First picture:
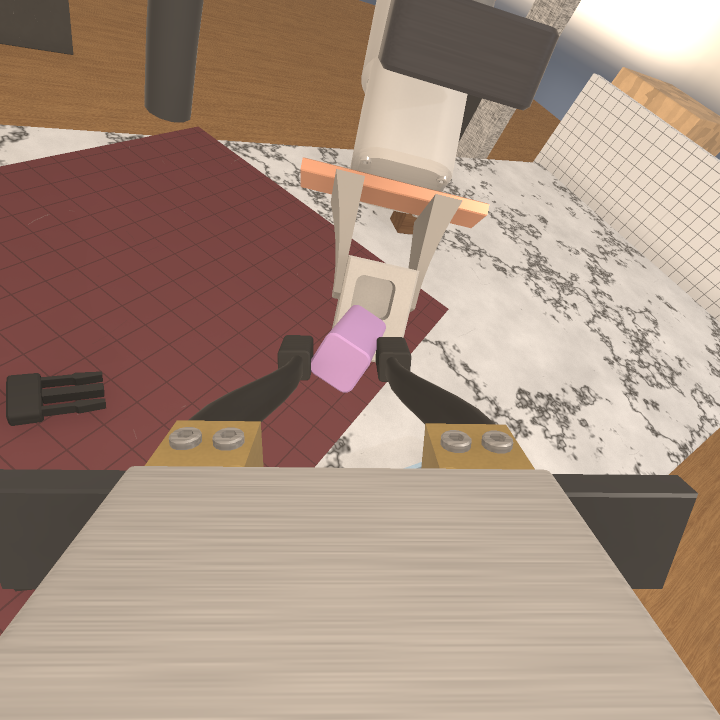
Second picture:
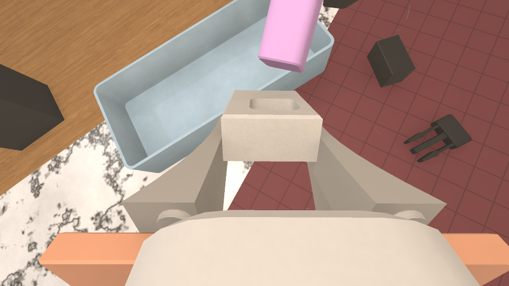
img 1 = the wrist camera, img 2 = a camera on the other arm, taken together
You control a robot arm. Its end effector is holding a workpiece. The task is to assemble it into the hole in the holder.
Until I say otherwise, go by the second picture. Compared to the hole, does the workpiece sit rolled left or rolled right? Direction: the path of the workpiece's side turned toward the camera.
Left
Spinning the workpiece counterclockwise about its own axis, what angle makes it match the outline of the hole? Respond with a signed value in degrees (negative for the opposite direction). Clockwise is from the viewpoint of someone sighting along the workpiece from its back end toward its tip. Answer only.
20.2
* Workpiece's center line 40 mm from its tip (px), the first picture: [339, 362]
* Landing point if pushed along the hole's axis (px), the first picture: [358, 325]
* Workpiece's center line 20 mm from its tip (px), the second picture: [294, 12]
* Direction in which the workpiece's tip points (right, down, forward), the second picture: [-0.23, 0.95, 0.22]
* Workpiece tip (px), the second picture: [281, 65]
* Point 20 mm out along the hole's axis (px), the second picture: [276, 44]
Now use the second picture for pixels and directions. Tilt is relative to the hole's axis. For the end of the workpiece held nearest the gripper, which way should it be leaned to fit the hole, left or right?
left
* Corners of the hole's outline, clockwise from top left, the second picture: [250, 98], [293, 98], [302, 110], [249, 109]
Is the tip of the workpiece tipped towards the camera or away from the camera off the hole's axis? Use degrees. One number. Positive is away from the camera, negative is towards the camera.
-12.6
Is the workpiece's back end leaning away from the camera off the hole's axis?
Yes
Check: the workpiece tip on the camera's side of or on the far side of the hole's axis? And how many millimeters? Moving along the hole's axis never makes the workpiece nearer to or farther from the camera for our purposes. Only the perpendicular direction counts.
Far side, 13.4 mm
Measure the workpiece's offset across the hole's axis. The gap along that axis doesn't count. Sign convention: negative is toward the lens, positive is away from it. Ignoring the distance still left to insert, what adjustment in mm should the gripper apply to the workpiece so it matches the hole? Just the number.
-13.4
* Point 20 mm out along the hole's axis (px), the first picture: [378, 301]
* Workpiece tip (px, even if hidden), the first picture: [360, 329]
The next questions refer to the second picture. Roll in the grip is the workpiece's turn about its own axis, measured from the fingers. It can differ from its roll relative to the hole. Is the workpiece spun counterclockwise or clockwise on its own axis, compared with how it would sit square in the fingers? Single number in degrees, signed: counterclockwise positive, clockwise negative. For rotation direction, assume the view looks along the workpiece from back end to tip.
-30.6
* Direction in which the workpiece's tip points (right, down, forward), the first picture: [0.18, -0.34, 0.92]
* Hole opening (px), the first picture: [373, 297]
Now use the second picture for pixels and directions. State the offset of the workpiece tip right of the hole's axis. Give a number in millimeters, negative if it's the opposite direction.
2.2
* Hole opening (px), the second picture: [273, 103]
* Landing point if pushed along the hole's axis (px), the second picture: [279, 96]
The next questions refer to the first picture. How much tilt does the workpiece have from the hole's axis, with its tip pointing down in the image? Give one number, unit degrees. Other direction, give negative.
-8.0
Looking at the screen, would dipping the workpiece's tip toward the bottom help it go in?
Yes
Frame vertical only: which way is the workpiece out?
Toward the bottom
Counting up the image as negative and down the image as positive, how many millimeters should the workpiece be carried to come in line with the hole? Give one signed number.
-12.0 mm
